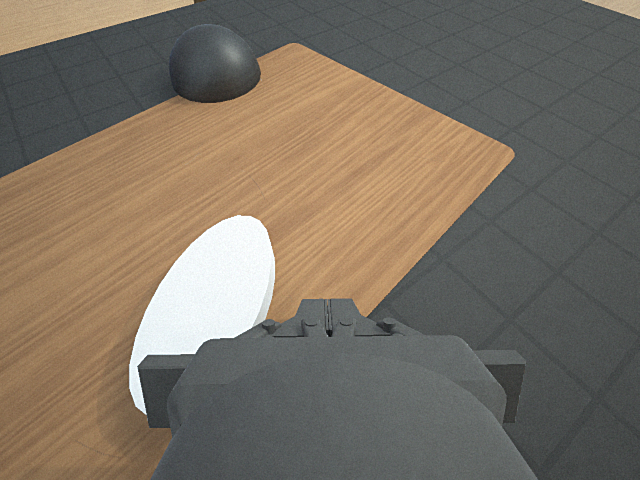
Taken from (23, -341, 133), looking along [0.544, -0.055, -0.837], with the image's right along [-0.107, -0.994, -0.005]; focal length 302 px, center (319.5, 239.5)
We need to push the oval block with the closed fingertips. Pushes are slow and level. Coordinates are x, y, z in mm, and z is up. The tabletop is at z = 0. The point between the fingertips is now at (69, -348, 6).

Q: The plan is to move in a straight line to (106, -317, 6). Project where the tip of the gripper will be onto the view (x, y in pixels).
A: (255, 245)

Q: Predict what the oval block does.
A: It slides, and turns counterclockwise by about 30° (seen from above).
